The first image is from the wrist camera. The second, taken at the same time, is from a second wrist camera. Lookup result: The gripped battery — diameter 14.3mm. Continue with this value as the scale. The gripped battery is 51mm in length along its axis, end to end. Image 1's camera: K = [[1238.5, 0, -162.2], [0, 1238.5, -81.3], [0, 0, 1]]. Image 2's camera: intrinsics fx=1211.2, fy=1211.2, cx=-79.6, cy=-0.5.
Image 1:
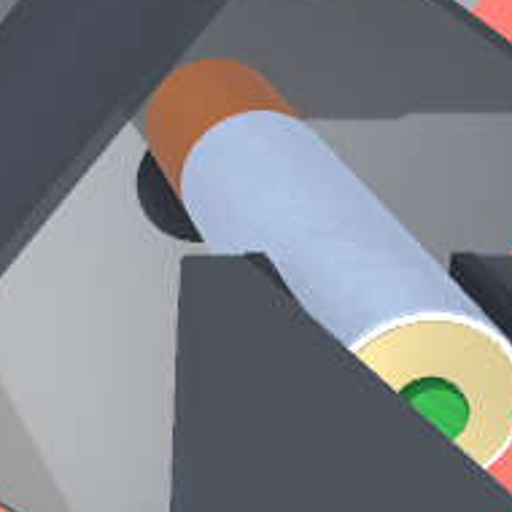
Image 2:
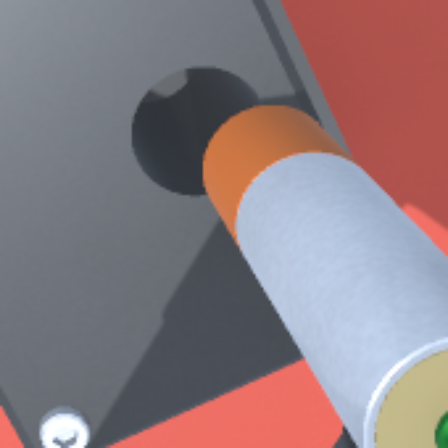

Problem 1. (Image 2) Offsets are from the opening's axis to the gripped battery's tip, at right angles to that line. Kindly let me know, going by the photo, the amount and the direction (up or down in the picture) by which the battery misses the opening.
Down, 3 mm
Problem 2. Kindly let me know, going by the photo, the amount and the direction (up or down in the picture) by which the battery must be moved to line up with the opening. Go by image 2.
Up, 3 mm
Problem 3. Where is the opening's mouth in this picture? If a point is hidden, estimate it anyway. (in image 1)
[204, 180]
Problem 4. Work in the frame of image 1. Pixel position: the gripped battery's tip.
[210, 120]
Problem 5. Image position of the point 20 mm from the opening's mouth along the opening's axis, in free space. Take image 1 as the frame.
[265, 273]
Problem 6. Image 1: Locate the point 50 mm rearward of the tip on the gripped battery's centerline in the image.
[425, 406]
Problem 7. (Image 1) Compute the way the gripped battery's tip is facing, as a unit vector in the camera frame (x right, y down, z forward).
[0.00, -0.23, 0.97]
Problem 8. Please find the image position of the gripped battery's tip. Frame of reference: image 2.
[267, 166]
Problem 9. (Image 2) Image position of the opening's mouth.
[199, 132]
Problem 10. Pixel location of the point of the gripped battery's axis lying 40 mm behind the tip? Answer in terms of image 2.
[411, 355]
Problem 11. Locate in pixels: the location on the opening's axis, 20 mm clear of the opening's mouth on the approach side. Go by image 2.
[246, 204]
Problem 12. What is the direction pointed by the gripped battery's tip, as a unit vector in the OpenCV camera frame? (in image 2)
[0.00, -0.23, 0.97]
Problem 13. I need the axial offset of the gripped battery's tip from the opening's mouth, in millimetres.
2 mm
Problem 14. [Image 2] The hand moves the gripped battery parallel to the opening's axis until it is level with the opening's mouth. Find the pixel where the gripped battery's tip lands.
[262, 160]
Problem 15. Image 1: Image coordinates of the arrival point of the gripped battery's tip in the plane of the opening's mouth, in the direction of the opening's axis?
[205, 113]
